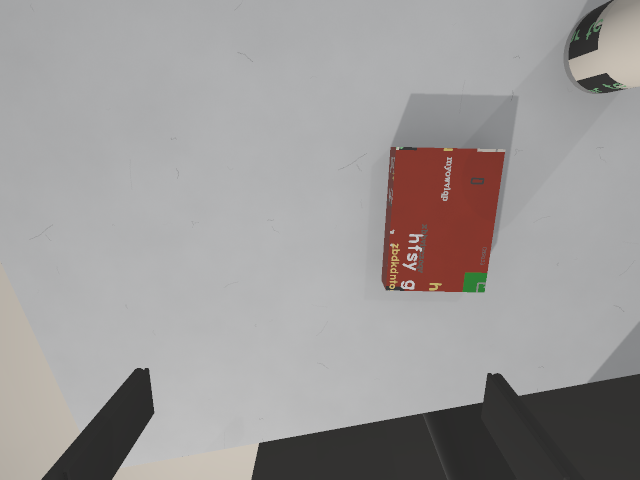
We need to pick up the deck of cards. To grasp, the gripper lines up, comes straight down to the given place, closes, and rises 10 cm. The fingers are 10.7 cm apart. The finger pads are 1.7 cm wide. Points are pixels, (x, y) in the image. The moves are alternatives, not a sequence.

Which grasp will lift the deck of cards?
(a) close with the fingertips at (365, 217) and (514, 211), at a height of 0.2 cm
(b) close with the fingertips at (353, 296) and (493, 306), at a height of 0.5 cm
(a)

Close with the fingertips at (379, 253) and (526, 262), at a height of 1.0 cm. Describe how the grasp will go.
It's held firmly, and lifts cleanly.

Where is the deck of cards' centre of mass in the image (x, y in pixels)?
(438, 220)
